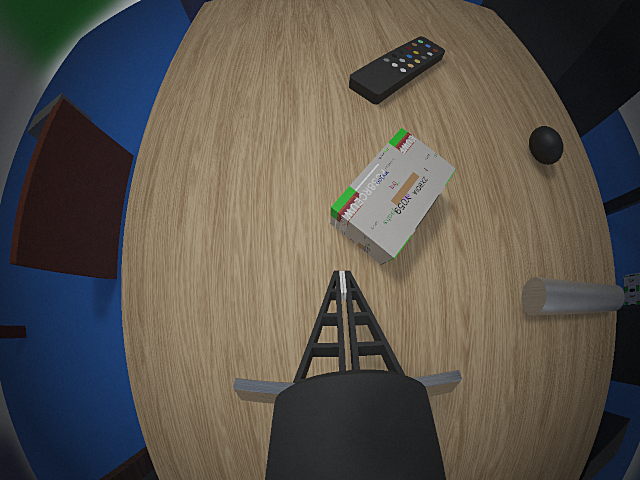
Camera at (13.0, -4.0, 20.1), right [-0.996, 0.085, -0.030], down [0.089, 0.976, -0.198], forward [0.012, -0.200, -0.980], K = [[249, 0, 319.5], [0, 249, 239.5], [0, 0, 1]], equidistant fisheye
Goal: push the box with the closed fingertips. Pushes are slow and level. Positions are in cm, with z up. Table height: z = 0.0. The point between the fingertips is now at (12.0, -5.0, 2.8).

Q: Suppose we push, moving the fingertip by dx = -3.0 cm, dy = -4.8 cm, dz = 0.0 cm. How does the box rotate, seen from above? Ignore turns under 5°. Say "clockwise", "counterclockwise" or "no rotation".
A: clockwise

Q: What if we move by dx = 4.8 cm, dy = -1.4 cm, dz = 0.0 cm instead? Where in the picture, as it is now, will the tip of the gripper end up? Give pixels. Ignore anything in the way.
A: (272, 261)

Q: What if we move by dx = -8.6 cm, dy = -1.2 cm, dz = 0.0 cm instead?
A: (450, 246)

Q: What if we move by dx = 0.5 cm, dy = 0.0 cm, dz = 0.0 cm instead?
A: (333, 275)

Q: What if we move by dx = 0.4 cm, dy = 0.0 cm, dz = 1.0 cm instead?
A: (336, 274)

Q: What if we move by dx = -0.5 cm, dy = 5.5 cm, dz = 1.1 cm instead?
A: (357, 355)

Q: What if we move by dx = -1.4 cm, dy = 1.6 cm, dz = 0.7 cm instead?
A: (366, 295)

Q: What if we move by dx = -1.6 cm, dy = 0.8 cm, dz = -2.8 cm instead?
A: (360, 284)
